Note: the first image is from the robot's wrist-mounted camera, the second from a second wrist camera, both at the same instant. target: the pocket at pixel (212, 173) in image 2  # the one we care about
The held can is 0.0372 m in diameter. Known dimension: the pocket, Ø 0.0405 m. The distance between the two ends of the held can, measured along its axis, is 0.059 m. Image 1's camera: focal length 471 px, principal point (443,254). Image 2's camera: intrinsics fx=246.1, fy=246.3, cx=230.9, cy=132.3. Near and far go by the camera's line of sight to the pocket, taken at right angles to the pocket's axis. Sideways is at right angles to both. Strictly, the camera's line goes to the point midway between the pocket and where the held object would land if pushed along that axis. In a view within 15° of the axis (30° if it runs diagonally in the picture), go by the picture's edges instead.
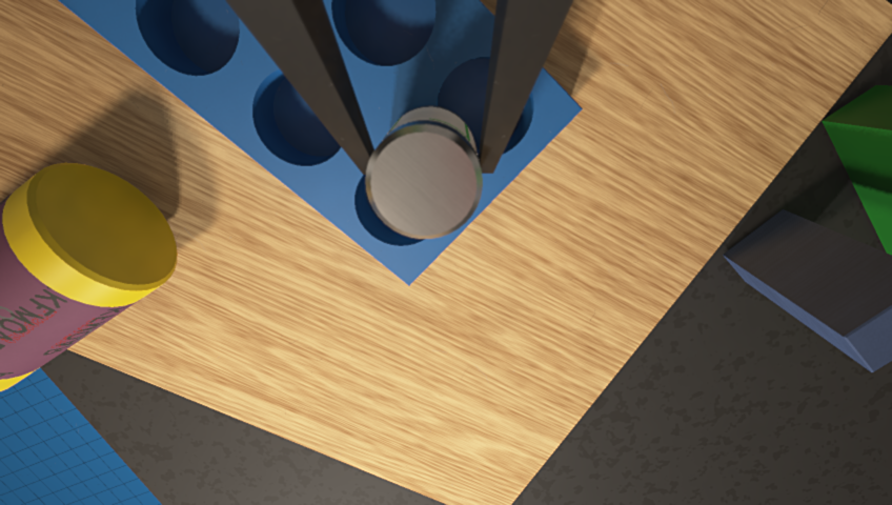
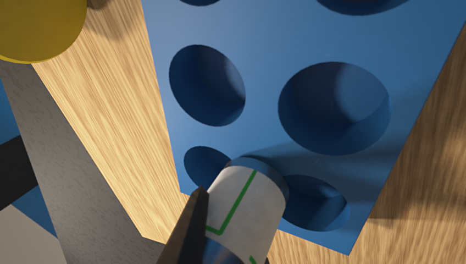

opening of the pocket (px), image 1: (399,203)
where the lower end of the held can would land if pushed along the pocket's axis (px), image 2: (256,181)
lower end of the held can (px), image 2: (256,182)
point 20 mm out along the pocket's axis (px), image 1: (394,216)

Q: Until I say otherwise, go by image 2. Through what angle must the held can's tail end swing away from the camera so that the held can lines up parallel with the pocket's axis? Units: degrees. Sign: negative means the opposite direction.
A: -2

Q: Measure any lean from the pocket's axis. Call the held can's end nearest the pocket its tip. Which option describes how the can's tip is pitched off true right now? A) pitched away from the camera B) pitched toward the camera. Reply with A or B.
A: B
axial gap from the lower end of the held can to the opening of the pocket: 0.001 m
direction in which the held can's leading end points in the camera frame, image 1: [0.02, -0.40, 0.92]
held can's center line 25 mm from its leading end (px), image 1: (428,162)

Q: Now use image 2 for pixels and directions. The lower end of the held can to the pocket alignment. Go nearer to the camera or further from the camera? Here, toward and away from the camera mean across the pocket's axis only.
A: further

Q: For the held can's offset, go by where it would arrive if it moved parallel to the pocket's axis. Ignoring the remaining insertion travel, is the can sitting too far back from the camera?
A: No.
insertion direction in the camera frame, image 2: [0.42, -0.54, 0.73]
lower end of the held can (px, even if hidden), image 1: (431,150)
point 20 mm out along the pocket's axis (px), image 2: (194,198)
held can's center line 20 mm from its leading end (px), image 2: (240,211)
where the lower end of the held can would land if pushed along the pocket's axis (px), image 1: (431,149)
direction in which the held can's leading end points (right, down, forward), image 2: [0.44, -0.55, 0.71]
